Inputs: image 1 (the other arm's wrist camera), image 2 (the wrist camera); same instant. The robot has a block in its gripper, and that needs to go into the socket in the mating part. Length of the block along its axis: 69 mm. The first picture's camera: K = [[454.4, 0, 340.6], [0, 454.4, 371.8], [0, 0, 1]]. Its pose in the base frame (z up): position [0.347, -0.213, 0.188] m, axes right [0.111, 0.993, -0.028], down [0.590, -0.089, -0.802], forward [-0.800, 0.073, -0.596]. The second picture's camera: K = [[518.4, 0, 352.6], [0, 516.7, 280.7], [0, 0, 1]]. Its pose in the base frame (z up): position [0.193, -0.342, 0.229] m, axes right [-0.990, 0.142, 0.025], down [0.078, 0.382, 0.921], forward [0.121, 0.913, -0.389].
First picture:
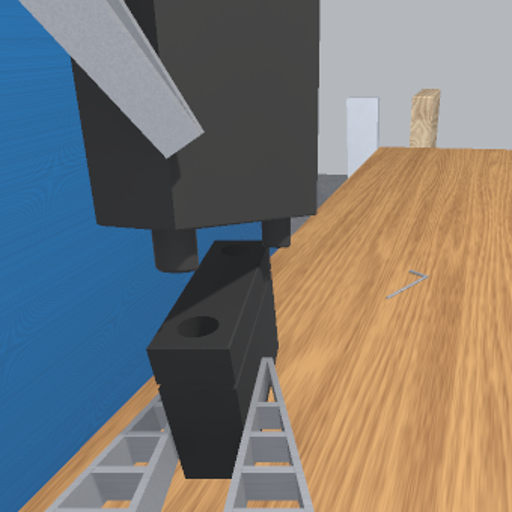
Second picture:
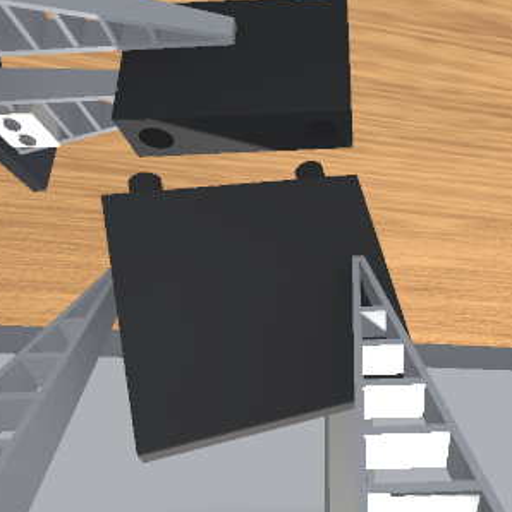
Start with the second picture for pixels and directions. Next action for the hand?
Tilt the block's rear end 14.1 degrees to the left, pivoting on its leading end. Twist it 18.5 degrees anticlockwise, as seen from its rear end. Move the block 0.001 m to the right and 0.006 m toward the viewer. Then push it straight in.
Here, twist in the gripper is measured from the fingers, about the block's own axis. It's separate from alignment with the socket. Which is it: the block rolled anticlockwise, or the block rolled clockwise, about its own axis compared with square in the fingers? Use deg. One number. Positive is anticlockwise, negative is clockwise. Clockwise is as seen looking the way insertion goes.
-18.7
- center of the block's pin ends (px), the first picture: (236, 256)
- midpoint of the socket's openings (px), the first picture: (219, 282)
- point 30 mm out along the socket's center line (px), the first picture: (198, 154)
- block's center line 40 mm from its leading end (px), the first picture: (226, 58)
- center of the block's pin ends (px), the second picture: (230, 173)
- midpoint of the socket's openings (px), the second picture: (238, 134)
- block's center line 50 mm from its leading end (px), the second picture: (271, 346)
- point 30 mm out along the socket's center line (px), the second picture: (232, 234)
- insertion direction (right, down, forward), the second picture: [-0.03, -0.93, 0.36]
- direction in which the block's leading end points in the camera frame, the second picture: [-0.27, -0.91, 0.32]
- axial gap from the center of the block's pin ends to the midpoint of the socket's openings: 0.008 m
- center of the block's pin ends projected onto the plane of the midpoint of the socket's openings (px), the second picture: (232, 148)
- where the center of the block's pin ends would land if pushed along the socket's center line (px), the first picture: (240, 287)
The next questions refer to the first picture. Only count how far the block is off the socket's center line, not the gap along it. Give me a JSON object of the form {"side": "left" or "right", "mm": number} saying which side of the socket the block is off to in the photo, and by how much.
{"side": "right", "mm": 5}
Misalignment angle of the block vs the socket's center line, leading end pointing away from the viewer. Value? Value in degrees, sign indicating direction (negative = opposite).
-13.0
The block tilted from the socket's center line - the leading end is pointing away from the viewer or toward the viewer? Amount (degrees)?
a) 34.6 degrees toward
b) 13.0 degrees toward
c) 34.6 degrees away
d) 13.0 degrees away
b
